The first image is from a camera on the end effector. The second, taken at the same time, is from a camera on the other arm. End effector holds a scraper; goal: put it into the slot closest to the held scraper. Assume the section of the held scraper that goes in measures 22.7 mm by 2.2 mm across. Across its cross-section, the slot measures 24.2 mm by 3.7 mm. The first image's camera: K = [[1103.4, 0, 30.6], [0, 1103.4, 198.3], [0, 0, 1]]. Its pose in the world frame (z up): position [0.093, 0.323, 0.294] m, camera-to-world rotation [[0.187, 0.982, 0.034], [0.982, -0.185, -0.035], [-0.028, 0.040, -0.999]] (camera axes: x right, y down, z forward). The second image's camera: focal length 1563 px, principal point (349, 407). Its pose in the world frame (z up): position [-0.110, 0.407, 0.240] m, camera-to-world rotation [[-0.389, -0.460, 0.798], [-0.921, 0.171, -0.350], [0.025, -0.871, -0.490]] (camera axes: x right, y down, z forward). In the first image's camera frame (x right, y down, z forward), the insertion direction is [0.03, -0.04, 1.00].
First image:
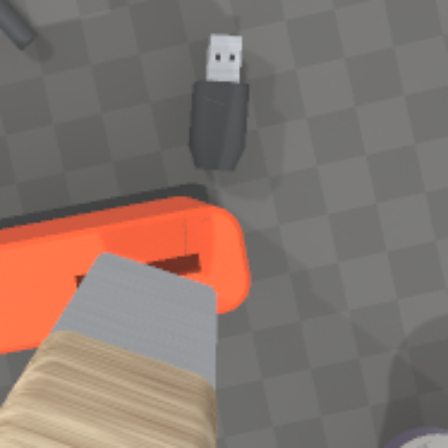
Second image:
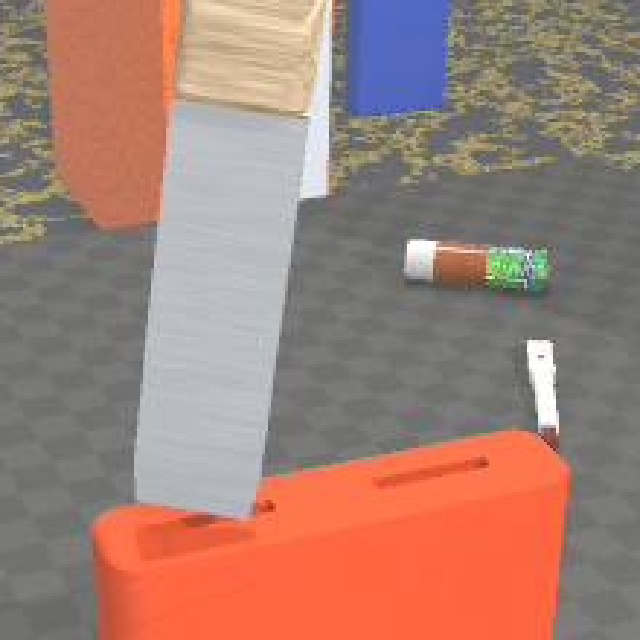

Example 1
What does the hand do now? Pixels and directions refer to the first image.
Swing the scraper's tail end 8 degrees to the right and 5 degrees toward the top of the picture, pivoting on its leading end. Twist it 28 degrees anticlockwise, as seen from its tail end. Shift the scraper 3.6 mm to the left and 0.8 mm toward the bottom of the picture. Then guide it straight in.
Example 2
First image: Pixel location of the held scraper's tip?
(158, 271)
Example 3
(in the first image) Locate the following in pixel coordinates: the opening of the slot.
(138, 274)
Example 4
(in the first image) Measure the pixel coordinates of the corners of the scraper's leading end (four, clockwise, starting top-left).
(107, 251), (211, 286), (209, 291), (105, 257)
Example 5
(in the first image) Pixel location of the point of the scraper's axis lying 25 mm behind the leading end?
(149, 300)
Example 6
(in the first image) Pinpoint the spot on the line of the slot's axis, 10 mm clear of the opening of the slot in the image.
(141, 279)
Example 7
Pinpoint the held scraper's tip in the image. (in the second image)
(192, 509)
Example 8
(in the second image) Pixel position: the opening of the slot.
(211, 517)
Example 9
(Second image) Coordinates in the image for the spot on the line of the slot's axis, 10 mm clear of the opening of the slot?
(210, 471)
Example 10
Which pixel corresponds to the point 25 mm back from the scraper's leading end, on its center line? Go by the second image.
(207, 382)
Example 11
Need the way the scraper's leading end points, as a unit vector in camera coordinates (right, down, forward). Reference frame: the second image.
[-0.15, 0.91, 0.38]
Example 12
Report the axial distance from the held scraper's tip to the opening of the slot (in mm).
2.7
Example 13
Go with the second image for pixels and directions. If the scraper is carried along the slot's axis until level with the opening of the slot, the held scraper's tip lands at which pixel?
(192, 522)
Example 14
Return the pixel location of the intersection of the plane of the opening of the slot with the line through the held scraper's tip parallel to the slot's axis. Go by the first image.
(156, 270)
